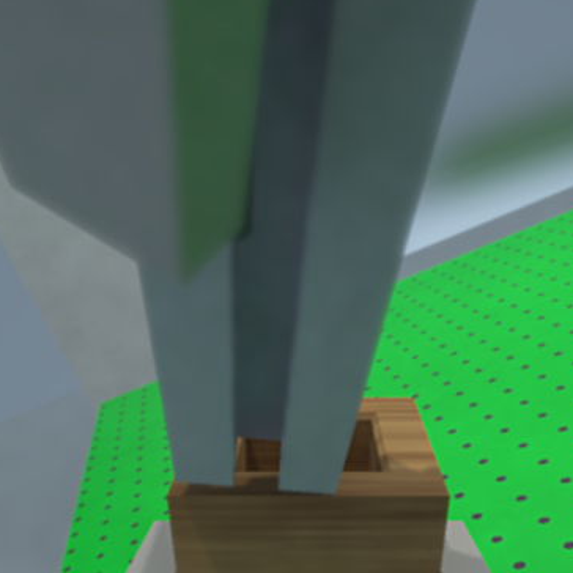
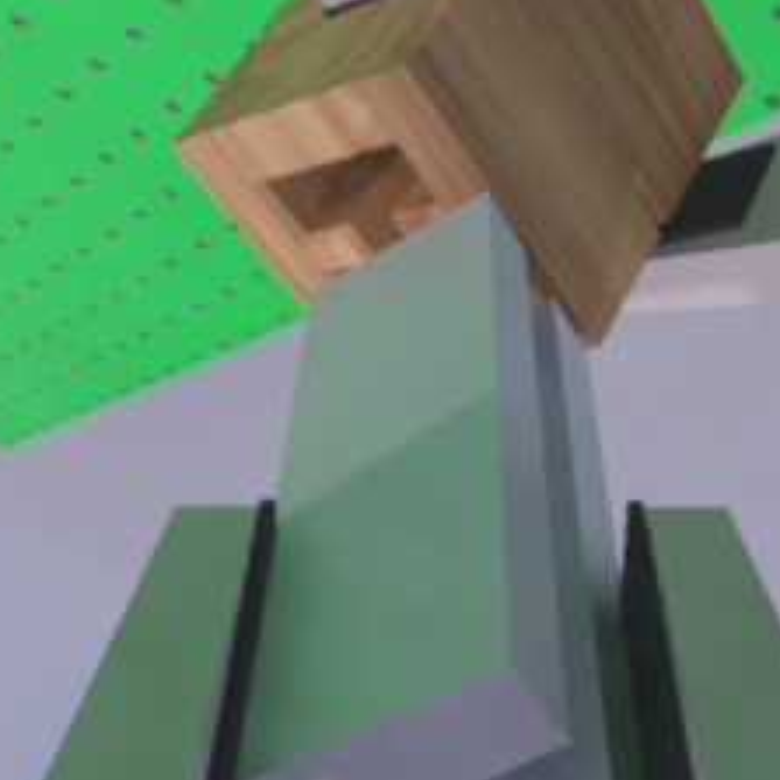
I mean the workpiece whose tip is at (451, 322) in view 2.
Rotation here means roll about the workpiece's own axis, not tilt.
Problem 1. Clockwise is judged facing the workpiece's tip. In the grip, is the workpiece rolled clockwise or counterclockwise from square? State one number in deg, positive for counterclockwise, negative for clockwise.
-31.1
